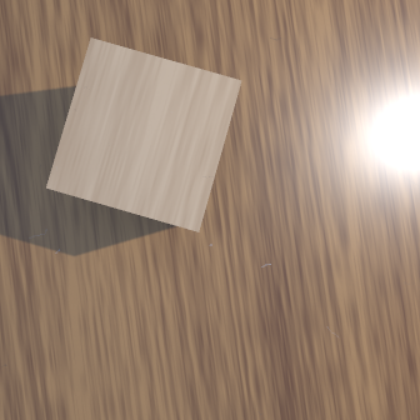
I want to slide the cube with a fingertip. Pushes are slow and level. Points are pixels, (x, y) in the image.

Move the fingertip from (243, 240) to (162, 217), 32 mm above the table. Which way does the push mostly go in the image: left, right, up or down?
left

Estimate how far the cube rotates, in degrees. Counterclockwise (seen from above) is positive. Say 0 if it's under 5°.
-19
